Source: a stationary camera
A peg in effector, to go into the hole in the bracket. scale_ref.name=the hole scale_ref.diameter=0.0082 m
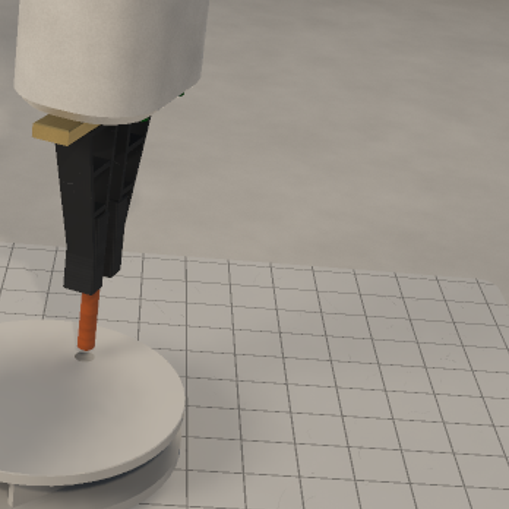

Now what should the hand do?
It's lined up and straight, so slide it straight in.
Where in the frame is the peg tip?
x=85, y=347
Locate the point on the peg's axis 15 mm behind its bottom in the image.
x=88, y=314
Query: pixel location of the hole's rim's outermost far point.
x=85, y=351
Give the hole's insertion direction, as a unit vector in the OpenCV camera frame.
[-0.12, 0.95, 0.28]
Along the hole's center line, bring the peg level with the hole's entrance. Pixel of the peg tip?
x=84, y=356
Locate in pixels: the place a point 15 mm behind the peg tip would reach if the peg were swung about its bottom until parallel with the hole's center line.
x=88, y=314
